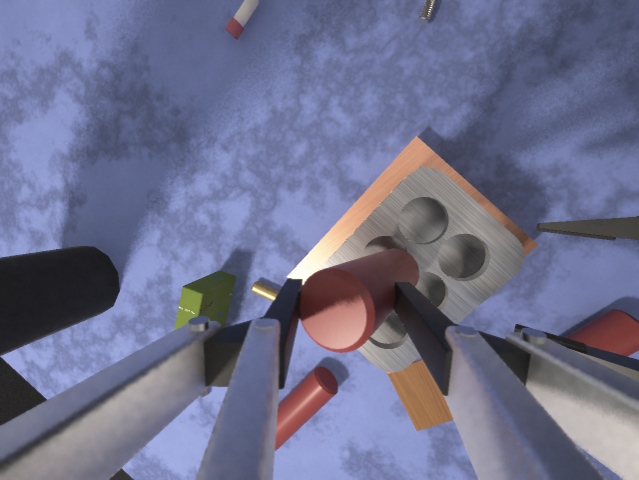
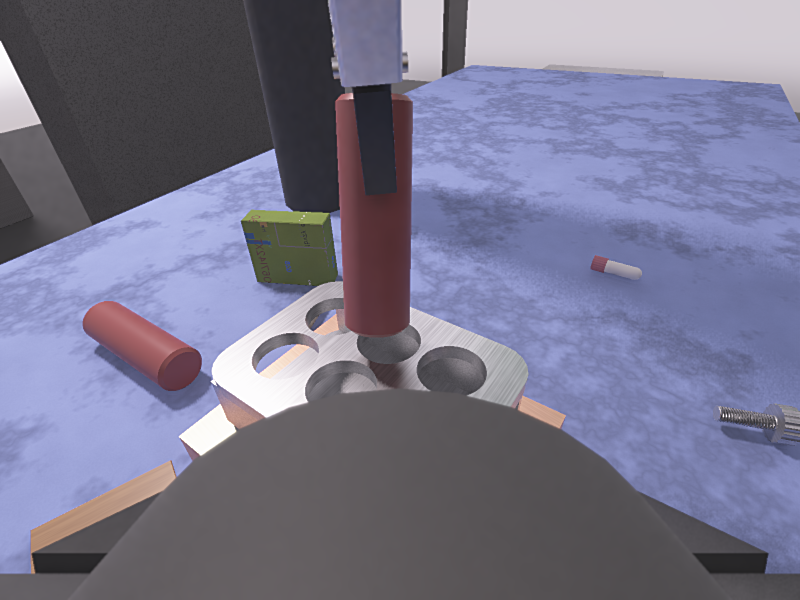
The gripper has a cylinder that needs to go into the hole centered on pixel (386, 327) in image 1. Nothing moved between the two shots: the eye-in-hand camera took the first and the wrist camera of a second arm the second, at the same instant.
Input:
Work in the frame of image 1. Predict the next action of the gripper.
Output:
Swing the cylinder's tail end 16° right and 7° farther from the camera, pivoting on its tip. Move the cylinder 9.8 mm left and 39.8 mm farther from the camera. Then push it straight in.

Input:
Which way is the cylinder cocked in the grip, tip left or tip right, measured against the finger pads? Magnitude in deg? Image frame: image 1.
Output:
right, 26°

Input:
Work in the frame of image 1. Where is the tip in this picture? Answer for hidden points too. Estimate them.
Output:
(395, 271)

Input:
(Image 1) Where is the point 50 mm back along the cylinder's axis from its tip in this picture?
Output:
(368, 288)

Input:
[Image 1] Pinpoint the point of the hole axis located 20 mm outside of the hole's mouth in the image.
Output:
(388, 342)

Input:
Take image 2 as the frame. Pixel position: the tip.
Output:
(377, 325)

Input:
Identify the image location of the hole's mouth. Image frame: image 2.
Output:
(285, 354)

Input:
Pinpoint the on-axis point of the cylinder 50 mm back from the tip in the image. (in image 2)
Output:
(375, 204)

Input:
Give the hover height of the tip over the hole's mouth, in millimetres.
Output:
14.0 mm

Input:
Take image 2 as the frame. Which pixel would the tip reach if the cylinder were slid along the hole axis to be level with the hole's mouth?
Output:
(379, 350)

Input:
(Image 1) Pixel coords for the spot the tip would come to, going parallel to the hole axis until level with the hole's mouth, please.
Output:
(394, 266)

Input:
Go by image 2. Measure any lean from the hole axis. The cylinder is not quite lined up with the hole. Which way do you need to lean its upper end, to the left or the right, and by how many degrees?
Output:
To the left, 6°
